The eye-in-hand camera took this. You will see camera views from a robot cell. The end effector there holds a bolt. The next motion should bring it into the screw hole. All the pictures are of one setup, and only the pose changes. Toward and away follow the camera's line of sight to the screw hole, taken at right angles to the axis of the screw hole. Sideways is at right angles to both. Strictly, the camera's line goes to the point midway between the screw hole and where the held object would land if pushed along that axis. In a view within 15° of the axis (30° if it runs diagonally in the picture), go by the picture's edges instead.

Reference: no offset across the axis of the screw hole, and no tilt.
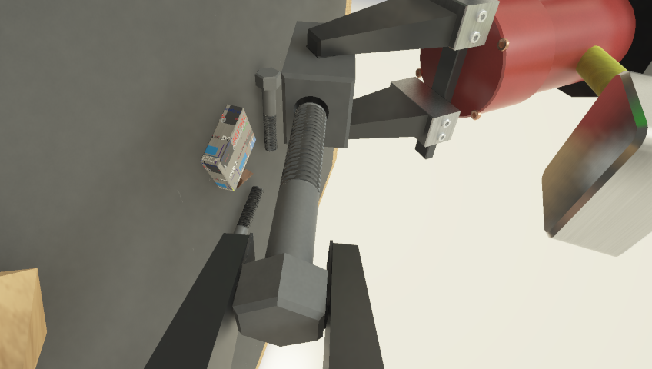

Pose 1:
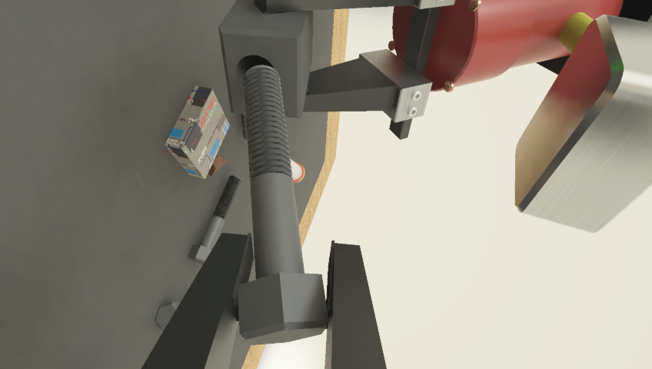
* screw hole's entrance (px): [256, 74]
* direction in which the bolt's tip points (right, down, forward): [-0.15, -0.86, 0.49]

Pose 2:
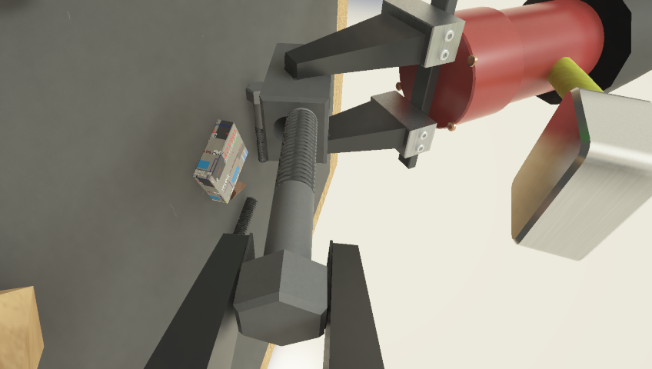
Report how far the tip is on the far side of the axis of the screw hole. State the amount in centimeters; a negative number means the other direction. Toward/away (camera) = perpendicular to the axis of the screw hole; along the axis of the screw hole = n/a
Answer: -0.82
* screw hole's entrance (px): [289, 130]
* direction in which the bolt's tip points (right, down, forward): [0.01, -0.66, 0.75]

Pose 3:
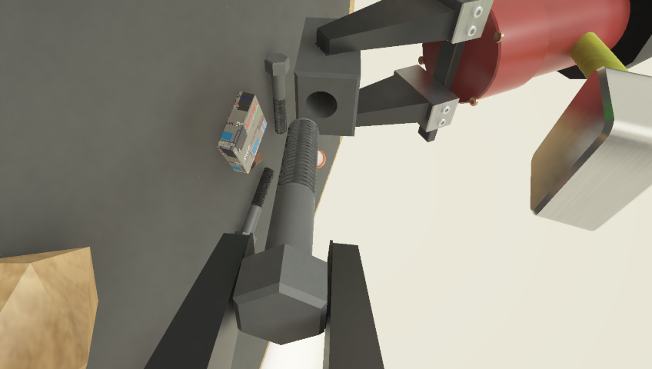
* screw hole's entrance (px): [321, 105]
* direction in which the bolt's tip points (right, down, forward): [0.01, -0.60, 0.80]

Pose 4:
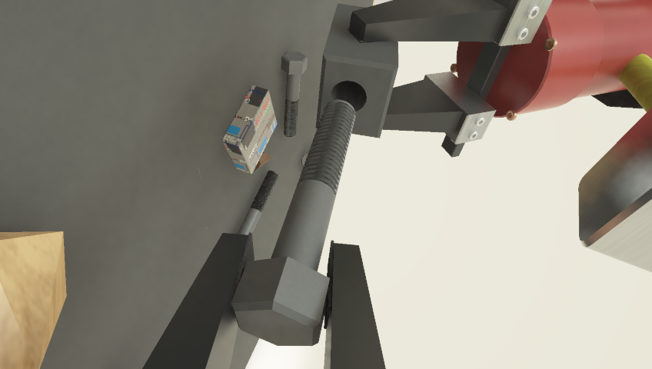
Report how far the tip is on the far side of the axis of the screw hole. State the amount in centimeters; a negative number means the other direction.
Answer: 0.38
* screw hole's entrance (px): [348, 97]
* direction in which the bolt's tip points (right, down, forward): [0.20, -0.70, 0.68]

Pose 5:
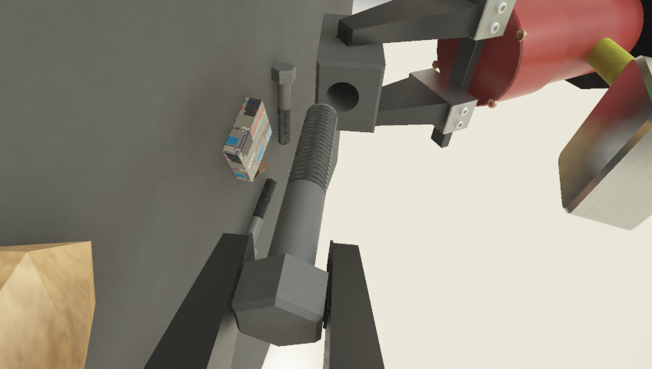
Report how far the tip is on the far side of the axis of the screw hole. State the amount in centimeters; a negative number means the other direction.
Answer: -0.03
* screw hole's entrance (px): [342, 97]
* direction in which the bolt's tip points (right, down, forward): [0.11, -0.69, 0.72]

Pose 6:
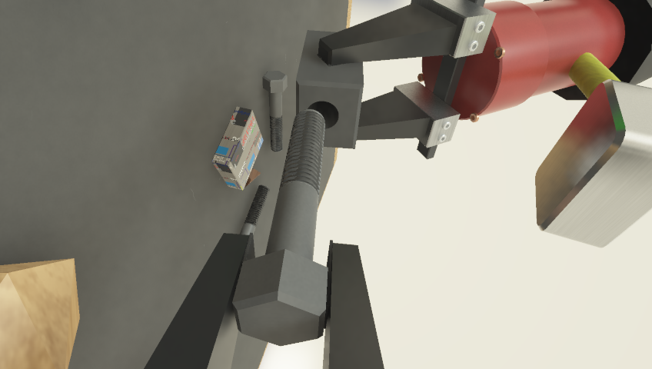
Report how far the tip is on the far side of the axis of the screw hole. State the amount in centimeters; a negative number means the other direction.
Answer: -0.40
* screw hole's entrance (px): [322, 115]
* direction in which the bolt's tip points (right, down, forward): [0.05, -0.65, 0.76]

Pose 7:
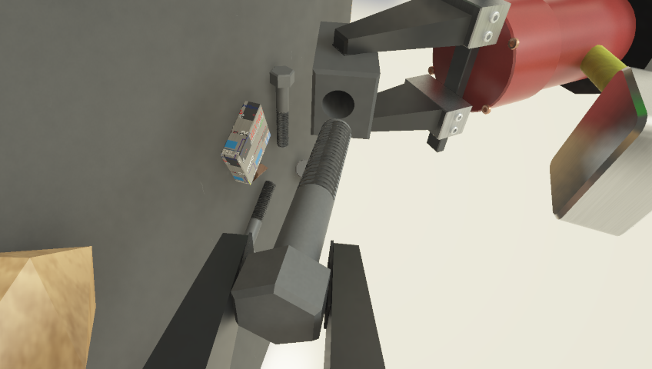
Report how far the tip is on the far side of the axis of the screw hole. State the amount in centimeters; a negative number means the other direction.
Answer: 0.19
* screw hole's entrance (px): [338, 105]
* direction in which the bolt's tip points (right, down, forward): [0.18, -0.60, 0.78]
